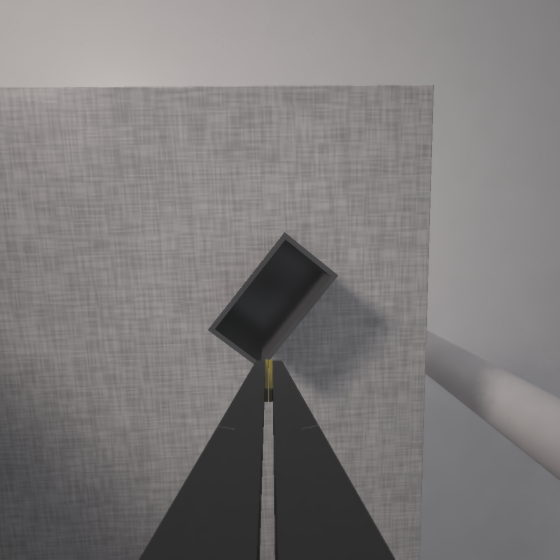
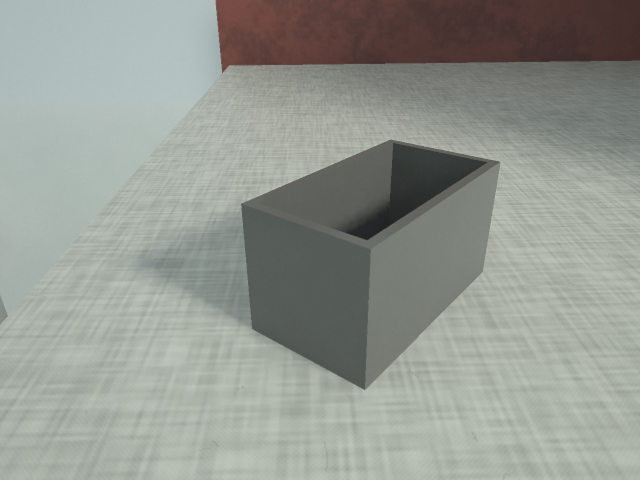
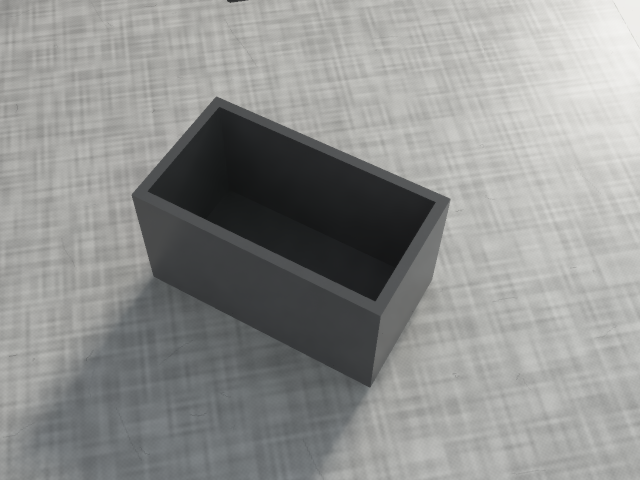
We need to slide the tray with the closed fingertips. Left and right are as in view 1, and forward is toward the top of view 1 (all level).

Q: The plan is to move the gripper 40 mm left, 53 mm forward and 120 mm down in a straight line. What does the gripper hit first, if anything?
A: Nothing
